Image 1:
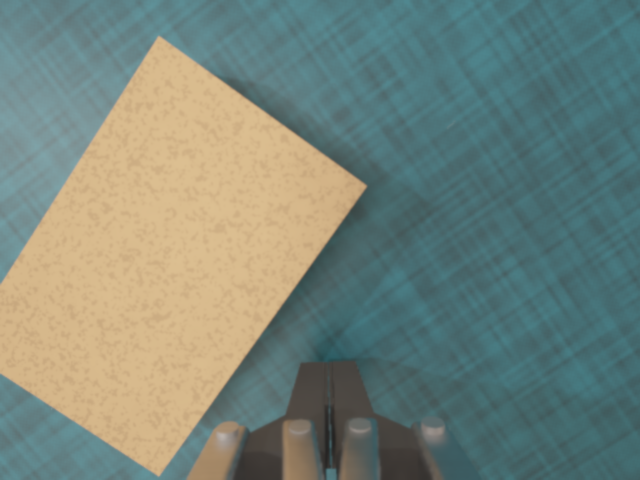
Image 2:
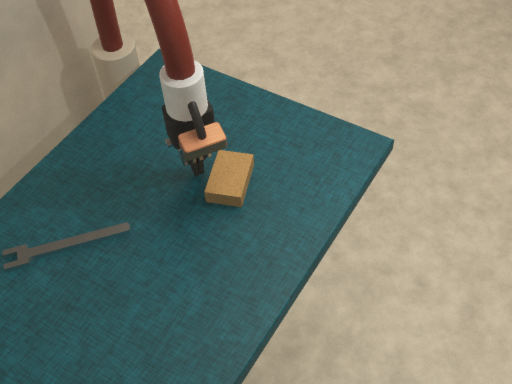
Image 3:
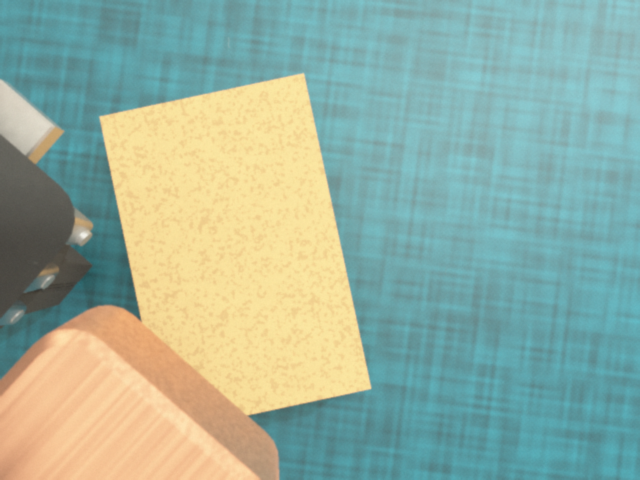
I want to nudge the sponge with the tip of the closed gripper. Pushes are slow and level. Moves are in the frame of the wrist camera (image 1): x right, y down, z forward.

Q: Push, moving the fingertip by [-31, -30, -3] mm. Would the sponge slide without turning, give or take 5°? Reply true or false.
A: true
